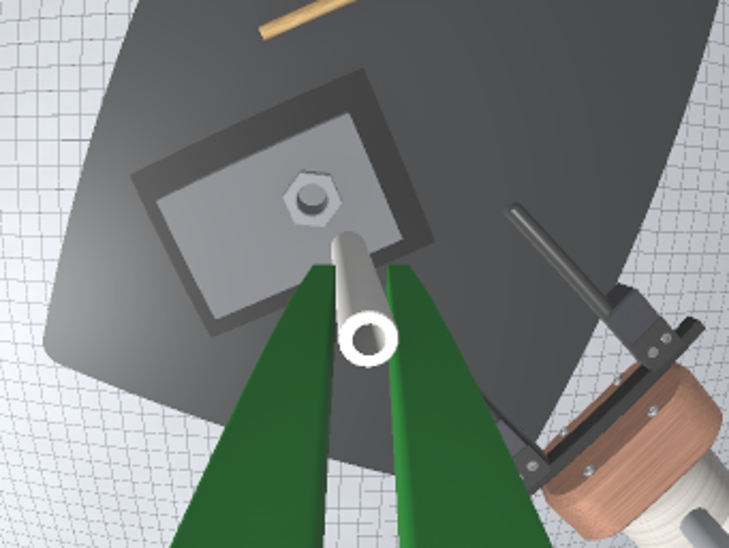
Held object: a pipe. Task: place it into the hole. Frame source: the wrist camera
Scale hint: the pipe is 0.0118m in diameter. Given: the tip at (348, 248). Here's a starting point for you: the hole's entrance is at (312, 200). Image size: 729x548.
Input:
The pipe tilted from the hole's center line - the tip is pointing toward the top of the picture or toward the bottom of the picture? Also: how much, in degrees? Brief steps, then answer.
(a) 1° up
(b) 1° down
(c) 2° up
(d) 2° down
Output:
Tip at (348, 248)
50 mm back along its center line: (358, 290)
If it were straight, that would be at (361, 297)
The difference has a component of 6.5 px toward the top of the picture
At about 3.78 px/mm, that's 6.5 / 3.78 = 1.7 mm
Its tail end leans asin(1.7 / 50) = 2° that way, so its tip points toward the bottom of the picture
Final answer: d

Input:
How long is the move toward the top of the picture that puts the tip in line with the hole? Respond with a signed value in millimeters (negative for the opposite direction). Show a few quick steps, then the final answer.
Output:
Tip at (348, 248), hole at (312, 200)
Gap along the axis ≈ 38.6 mm
Pushed straight in, it lands at (342, 224)
Its miss has a component of 25.0 px toward the bottom of the picture
Scale that way ≈ 2.47 px/mm
Offset = 25.0 / 2.47 = 10.1 mm
Final answer: +10.1

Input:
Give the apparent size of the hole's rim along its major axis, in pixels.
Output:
31 px

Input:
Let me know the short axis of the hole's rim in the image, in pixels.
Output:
30 px

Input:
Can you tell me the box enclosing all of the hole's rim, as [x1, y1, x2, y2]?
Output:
[297, 185, 327, 215]
